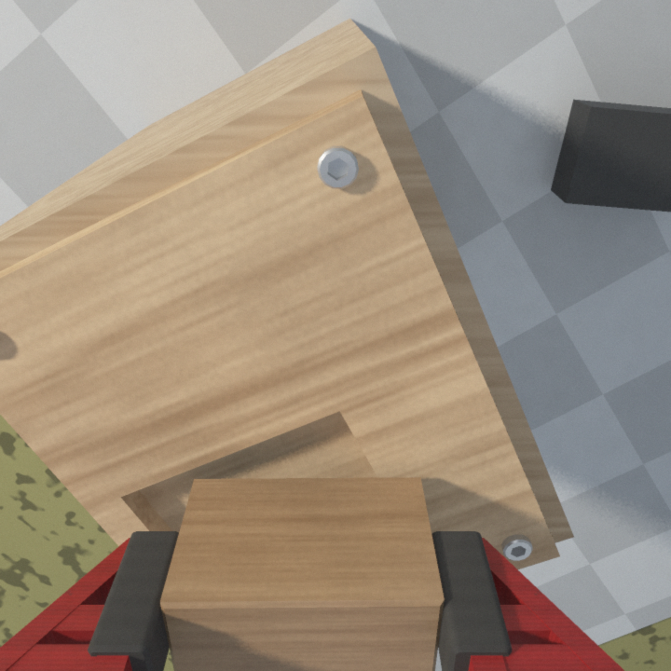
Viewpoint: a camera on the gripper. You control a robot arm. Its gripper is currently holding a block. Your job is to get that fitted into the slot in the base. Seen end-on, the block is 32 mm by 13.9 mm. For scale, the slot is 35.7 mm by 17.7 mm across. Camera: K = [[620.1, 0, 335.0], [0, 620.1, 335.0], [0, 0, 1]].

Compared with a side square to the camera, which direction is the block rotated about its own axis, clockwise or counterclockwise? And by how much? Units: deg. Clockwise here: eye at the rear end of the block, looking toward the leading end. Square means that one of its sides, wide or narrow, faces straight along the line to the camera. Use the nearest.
3° counterclockwise
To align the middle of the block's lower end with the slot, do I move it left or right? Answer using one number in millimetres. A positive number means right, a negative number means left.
-7.9
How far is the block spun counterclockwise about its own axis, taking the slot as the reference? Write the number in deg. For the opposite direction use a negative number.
-26
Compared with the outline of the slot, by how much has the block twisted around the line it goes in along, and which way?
Clockwise, 26°.
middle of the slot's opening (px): (255, 498)
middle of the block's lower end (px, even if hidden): (308, 512)
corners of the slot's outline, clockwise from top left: (120, 497), (339, 411), (390, 499), (184, 572)
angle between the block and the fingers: 1°
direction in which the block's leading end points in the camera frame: [-0.01, -0.48, 0.88]
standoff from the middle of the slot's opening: 1.2 mm
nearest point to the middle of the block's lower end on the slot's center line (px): (255, 504)
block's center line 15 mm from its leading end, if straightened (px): (304, 598)
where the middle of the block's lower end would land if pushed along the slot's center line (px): (309, 506)
